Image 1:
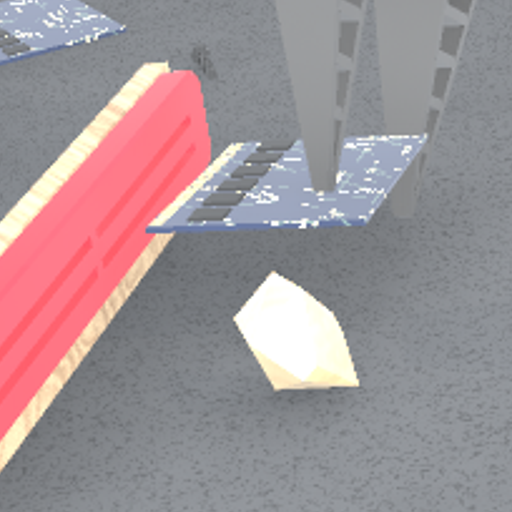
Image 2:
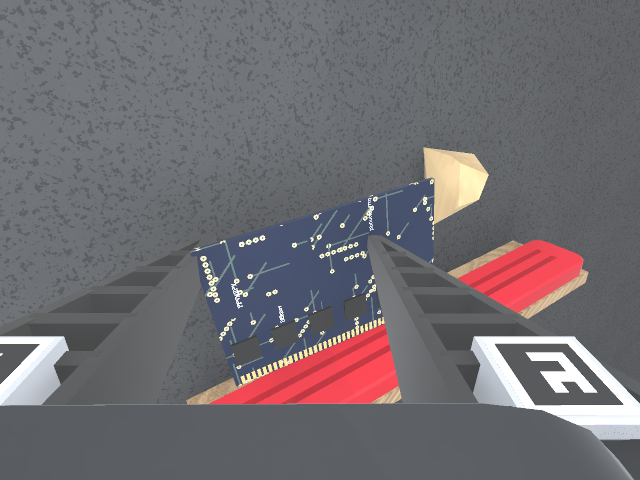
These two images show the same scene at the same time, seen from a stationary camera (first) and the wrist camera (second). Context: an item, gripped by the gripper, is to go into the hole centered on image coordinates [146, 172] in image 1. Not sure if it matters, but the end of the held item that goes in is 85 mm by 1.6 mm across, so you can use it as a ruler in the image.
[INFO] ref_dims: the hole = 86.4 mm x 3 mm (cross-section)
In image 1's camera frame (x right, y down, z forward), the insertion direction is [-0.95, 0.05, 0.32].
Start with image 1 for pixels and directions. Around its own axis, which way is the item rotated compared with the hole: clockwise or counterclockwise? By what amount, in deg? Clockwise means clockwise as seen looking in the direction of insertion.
Clockwise, 5.8°
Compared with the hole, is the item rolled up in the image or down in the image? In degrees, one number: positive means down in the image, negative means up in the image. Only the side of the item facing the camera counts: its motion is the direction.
-5.8
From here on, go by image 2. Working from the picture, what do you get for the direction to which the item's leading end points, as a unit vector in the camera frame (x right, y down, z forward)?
[0.13, 0.87, 0.47]
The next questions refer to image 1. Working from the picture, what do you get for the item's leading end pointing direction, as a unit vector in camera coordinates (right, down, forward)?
[-0.96, 0.03, 0.29]
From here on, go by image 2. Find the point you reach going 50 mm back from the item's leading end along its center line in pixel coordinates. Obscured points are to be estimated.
[326, 226]
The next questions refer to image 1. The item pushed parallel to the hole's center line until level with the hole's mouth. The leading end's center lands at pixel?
[147, 188]
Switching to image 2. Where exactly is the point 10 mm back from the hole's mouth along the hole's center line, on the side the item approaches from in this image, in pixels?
[344, 353]
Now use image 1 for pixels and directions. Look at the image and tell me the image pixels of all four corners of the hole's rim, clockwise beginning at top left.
[188, 114], [190, 124], [98, 238], [96, 227]
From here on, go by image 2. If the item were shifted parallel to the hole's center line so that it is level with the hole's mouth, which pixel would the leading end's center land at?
[344, 363]
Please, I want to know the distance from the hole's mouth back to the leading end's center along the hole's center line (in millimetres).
12 mm
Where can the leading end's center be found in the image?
[342, 340]
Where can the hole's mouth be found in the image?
[346, 371]
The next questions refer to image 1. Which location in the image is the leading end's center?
[191, 185]
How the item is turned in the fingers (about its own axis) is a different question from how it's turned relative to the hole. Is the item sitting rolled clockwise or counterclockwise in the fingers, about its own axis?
Counterclockwise
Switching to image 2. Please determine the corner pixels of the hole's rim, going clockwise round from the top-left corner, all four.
[244, 423], [424, 325], [429, 328], [247, 430]
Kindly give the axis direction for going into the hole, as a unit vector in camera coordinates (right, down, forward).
[0.10, 0.87, 0.48]
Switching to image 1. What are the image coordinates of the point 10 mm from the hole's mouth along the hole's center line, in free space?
[181, 170]
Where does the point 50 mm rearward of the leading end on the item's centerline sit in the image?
[376, 177]
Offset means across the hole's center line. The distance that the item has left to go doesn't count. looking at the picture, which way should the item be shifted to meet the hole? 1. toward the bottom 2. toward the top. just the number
2
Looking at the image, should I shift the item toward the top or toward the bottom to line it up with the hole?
Shift it toward the top of the image.
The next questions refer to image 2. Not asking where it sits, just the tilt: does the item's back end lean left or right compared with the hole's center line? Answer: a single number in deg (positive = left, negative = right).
1.4
